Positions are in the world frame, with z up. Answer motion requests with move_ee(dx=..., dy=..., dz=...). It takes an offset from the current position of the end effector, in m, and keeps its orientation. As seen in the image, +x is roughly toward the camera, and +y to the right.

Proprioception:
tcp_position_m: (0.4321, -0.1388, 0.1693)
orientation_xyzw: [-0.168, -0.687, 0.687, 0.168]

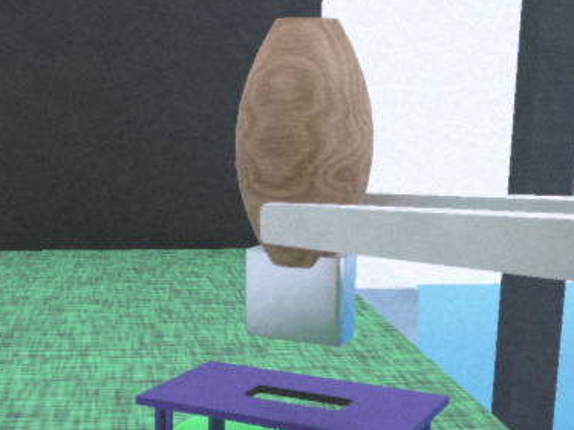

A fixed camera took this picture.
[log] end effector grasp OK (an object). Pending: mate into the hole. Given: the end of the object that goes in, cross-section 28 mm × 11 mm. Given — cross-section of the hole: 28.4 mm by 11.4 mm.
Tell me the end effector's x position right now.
0.4321 m

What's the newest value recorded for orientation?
[-0.168, -0.687, 0.687, 0.168]

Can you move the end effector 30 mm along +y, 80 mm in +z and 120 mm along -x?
move_ee(dx=-0.1200, dy=0.0300, dz=0.0800)
